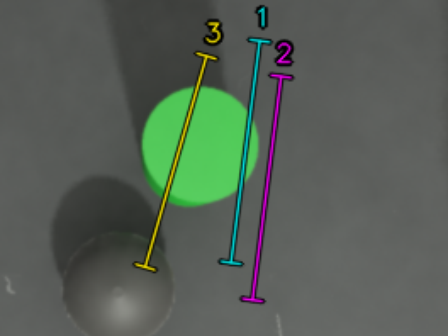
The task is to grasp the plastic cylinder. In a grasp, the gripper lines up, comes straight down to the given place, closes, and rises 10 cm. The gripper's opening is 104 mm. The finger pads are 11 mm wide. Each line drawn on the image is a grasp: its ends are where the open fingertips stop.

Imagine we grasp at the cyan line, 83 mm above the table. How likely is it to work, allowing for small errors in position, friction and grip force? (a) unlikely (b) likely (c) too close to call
a
